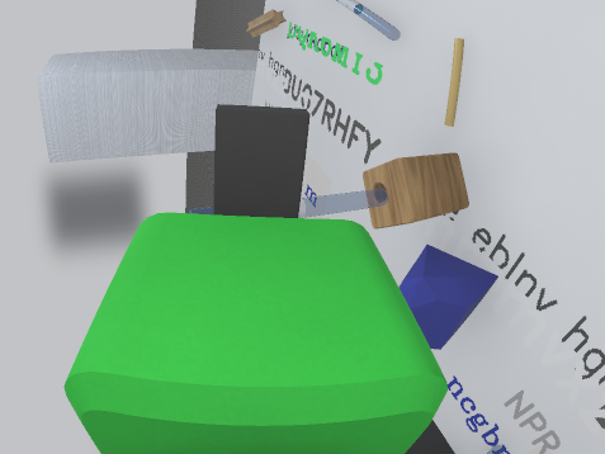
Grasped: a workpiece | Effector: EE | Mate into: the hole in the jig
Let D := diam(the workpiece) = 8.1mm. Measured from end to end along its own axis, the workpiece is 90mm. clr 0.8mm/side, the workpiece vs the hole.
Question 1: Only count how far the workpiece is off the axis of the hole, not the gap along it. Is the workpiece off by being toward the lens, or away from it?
Toward the lens, 7 mm.

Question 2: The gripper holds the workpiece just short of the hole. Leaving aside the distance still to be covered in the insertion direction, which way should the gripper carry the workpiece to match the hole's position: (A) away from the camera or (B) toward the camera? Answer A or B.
A

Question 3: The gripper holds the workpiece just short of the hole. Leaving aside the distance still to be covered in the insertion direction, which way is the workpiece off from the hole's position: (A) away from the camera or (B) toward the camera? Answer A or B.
B

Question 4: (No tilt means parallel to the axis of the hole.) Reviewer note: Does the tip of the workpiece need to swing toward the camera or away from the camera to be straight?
The tip needs to swing 2° away from the camera.

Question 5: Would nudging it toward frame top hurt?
No
